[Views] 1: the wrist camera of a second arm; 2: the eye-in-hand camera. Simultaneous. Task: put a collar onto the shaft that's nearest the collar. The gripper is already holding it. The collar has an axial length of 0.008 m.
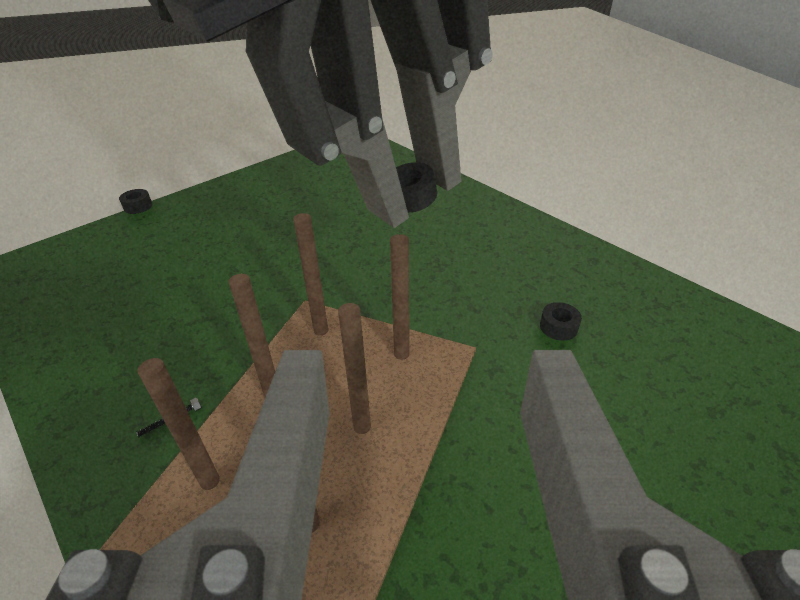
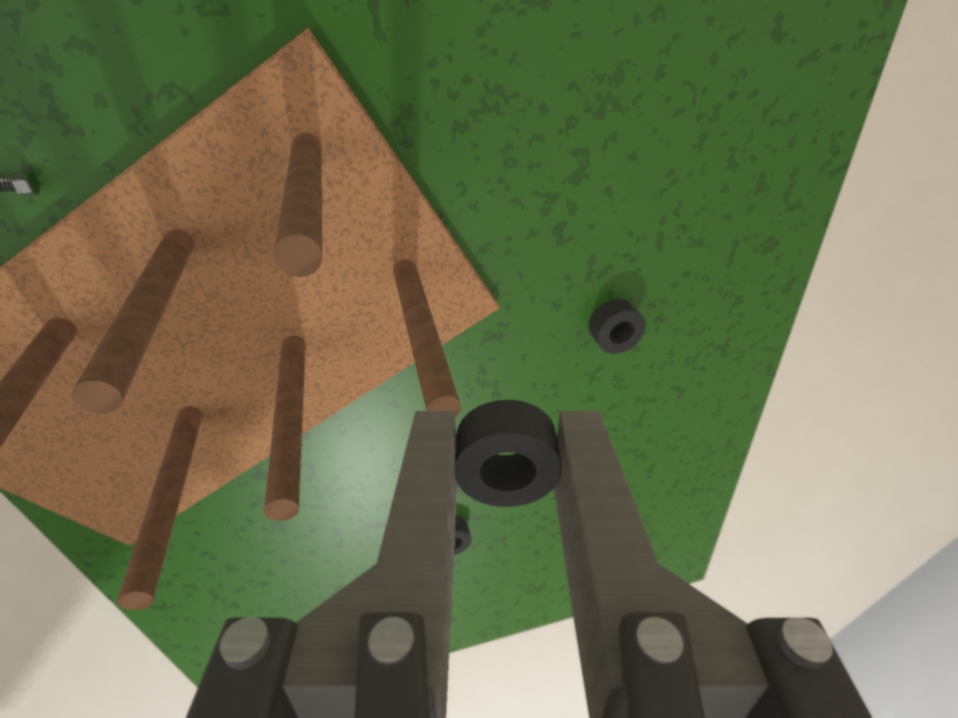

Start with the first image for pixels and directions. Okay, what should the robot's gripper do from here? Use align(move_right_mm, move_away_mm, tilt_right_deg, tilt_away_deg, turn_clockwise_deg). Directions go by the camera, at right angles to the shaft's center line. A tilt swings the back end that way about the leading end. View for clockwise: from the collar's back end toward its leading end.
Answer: align(-5.1, -7.8, 11, 8, 0)
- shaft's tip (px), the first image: (399, 239)
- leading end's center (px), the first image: (413, 196)
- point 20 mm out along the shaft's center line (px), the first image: (398, 190)
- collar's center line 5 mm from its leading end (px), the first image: (410, 185)
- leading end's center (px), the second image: (505, 436)
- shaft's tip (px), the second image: (444, 409)
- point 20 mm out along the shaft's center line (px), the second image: (466, 488)
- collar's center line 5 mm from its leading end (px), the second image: (507, 457)
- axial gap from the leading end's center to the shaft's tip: 12.9 mm
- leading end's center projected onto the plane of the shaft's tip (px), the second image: (487, 390)
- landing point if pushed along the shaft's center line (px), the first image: (413, 227)

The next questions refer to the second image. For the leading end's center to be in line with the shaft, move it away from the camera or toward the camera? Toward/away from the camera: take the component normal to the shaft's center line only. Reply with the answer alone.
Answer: away
